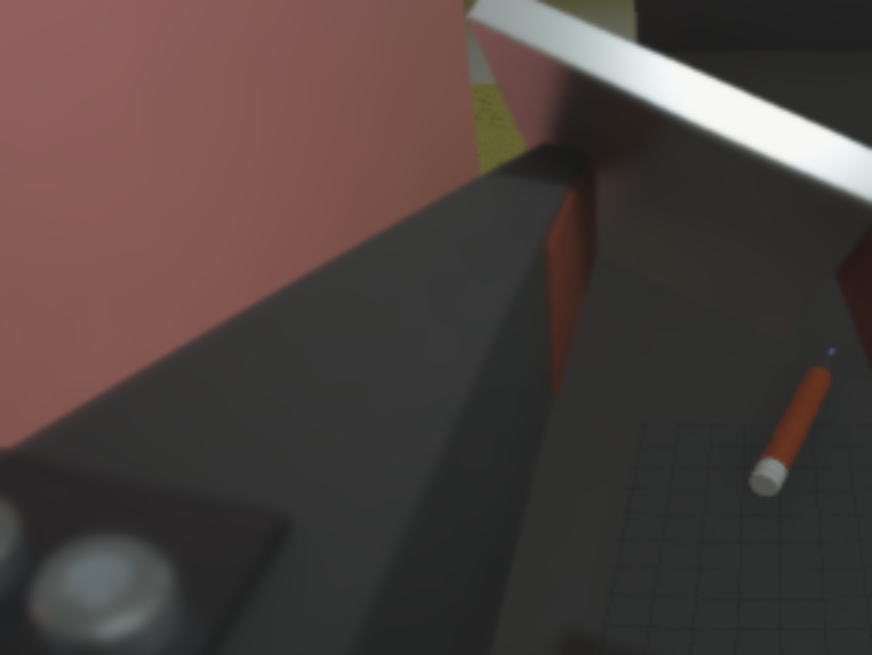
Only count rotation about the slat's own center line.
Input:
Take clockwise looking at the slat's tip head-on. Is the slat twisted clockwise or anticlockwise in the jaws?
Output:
Anticlockwise
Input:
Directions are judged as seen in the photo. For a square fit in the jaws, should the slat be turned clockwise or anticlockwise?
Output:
Anticlockwise
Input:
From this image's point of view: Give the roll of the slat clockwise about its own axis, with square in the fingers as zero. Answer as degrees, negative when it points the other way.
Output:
25
